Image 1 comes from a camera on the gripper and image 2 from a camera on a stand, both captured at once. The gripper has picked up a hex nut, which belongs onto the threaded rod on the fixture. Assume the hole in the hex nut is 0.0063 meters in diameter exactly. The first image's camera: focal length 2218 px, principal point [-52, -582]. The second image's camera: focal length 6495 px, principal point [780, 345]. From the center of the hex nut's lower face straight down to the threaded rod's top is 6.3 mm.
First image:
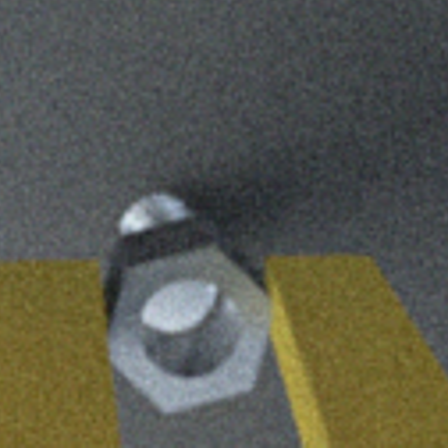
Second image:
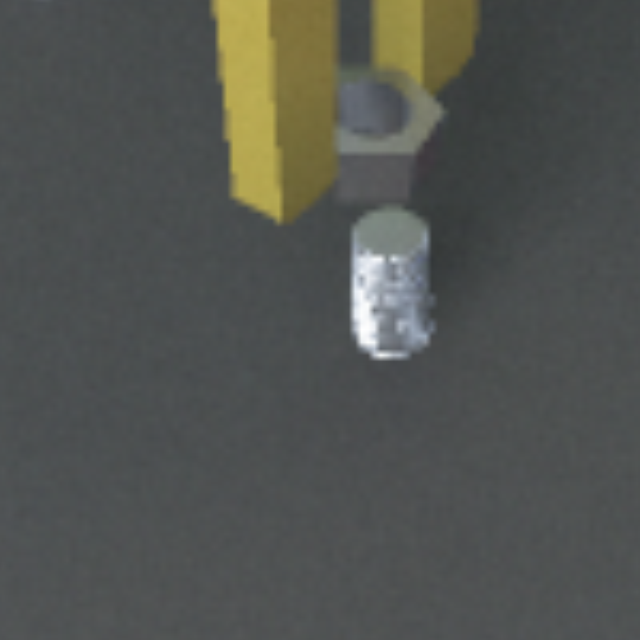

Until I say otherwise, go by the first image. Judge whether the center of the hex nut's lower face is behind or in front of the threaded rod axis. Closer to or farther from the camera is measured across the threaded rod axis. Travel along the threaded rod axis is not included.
in front
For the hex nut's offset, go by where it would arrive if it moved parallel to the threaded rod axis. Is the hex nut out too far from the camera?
No
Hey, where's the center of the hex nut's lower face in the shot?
[177, 291]
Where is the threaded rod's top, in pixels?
[171, 289]
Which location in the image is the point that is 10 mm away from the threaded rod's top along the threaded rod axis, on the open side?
[183, 350]
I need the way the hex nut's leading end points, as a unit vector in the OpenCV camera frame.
[-0.05, -0.07, 1.00]
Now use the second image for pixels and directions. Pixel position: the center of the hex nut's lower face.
[364, 159]
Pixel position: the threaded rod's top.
[390, 233]
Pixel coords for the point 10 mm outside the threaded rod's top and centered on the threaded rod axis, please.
[388, 135]
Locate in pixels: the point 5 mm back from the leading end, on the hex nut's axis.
[371, 110]
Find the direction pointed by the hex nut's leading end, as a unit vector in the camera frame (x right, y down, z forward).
[-0.14, 0.71, 0.69]
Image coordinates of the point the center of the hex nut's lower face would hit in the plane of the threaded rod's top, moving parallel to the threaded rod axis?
[366, 220]
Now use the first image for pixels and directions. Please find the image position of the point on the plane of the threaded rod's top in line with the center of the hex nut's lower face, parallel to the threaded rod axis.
[170, 255]
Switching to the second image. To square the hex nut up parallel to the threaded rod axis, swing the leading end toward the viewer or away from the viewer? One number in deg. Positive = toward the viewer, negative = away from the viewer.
-0.1
